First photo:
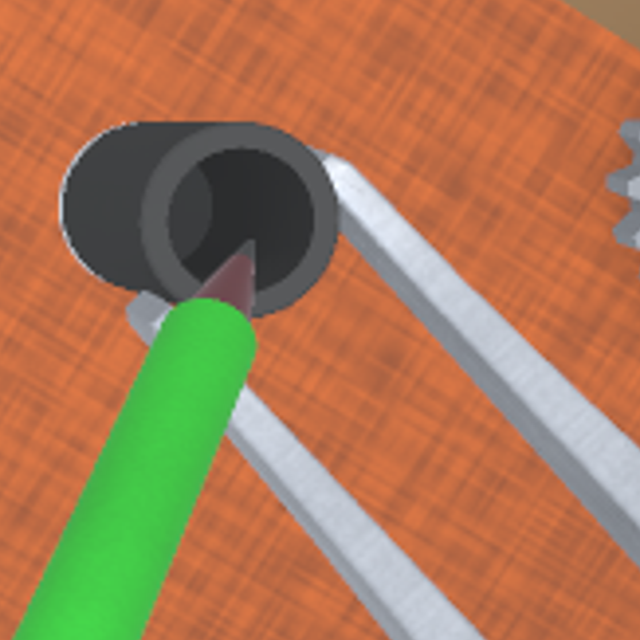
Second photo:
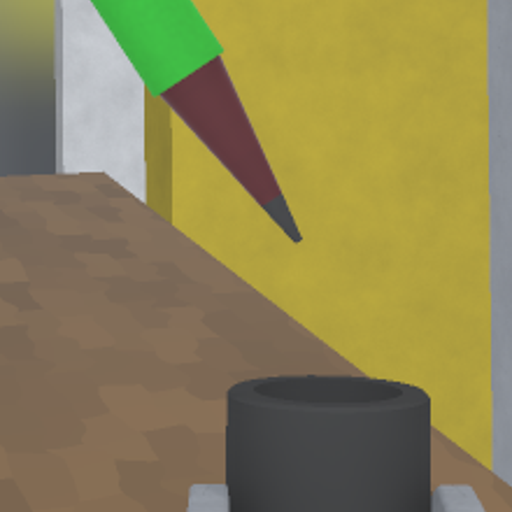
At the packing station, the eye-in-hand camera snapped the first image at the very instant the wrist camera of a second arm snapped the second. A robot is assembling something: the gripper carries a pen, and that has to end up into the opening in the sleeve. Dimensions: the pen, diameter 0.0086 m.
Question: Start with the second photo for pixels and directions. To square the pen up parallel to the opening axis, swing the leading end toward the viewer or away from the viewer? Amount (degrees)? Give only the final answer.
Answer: Toward, 4°

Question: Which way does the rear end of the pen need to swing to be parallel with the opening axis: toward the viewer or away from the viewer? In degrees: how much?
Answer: Away, 4°

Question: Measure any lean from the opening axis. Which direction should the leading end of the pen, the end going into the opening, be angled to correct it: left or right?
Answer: left

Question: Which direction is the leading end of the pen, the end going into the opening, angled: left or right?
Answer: right

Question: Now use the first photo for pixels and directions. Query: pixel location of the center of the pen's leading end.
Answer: (250, 242)

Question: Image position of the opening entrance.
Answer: (240, 221)

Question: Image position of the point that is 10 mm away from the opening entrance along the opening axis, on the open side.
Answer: (265, 224)

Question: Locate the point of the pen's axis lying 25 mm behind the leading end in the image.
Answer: (195, 369)

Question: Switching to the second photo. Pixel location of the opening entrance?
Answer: (327, 390)

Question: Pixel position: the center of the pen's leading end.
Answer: (298, 241)

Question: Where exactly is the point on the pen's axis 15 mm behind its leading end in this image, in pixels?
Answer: (215, 114)

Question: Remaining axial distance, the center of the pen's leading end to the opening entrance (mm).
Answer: 14 mm

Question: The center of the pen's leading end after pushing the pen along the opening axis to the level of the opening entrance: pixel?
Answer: (299, 389)

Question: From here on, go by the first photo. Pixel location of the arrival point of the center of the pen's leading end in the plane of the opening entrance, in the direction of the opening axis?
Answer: (216, 236)

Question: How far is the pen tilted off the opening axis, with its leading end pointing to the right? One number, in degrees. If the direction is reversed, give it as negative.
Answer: +23
